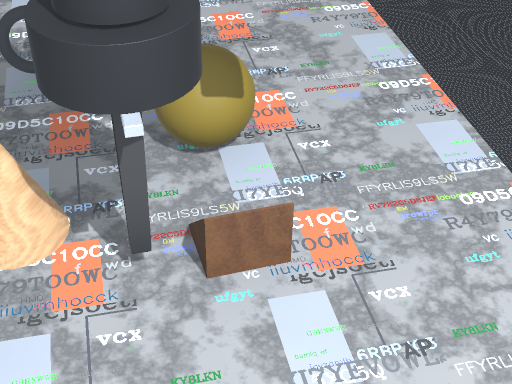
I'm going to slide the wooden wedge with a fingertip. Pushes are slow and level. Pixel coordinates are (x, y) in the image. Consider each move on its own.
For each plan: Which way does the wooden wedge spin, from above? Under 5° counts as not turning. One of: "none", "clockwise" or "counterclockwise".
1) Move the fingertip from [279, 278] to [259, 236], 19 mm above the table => counterclockwise
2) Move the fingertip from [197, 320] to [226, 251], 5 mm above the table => clockwise
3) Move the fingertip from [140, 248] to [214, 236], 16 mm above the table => none
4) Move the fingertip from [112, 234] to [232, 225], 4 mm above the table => clockwise
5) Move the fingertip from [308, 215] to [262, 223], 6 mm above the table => counterclockwise
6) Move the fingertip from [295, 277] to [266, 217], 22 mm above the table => counterclockwise
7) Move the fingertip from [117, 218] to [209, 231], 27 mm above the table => counterclockwise
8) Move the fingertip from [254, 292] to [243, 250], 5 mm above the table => none
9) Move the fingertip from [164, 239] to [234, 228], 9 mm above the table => clockwise
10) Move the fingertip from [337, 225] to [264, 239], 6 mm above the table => none
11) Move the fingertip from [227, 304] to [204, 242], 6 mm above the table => clockwise
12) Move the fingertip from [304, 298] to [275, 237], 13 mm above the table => counterclockwise
